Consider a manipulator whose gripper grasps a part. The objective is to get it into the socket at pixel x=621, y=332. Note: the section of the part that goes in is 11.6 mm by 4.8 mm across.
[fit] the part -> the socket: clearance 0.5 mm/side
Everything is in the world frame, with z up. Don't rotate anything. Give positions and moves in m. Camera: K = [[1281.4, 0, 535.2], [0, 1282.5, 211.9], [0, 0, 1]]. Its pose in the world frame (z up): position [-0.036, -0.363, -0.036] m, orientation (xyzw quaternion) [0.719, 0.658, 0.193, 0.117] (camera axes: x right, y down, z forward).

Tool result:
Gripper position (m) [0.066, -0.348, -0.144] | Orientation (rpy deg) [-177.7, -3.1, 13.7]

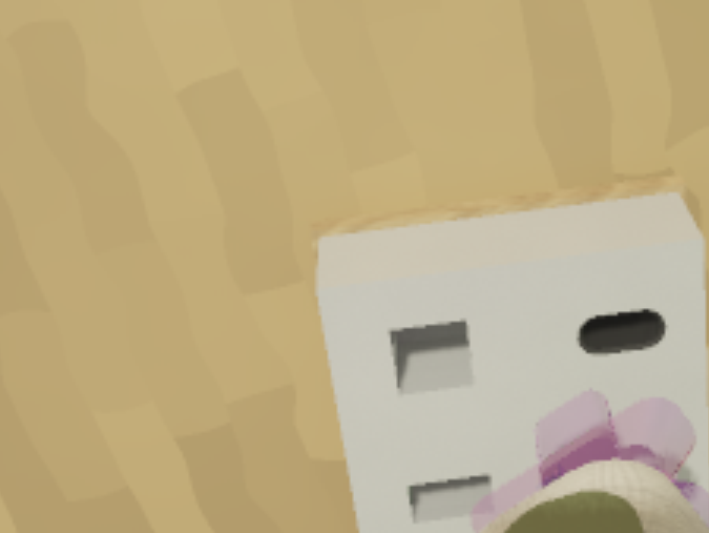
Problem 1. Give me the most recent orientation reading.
[-177.7, -3.1, 13.7]
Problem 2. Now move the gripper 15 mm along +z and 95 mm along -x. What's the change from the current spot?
[-0.095, 0.000, 0.015]
